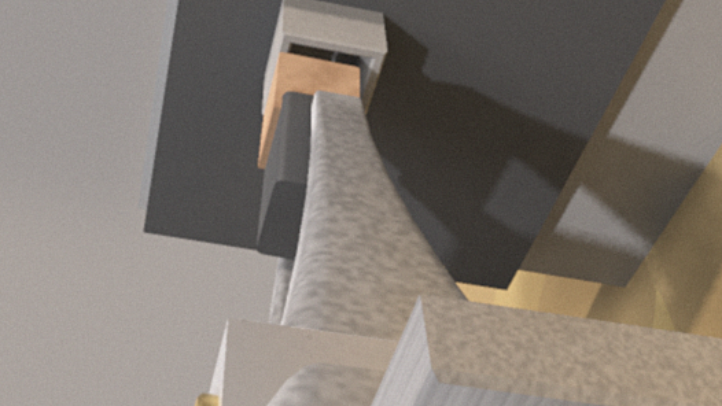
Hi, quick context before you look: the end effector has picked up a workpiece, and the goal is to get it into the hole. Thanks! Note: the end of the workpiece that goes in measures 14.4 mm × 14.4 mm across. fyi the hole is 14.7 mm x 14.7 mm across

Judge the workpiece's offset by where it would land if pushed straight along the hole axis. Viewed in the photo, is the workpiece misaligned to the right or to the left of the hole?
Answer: Left
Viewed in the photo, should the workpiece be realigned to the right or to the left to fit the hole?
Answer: Right
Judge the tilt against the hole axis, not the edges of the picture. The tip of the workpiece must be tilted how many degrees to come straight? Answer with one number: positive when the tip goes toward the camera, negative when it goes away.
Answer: -3°
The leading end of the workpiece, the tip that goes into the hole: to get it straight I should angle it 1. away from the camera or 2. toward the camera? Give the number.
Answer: 1
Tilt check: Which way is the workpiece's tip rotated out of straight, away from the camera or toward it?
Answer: The tip is rotated 3° toward the camera.
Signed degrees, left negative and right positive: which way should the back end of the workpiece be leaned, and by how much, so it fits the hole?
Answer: +2°
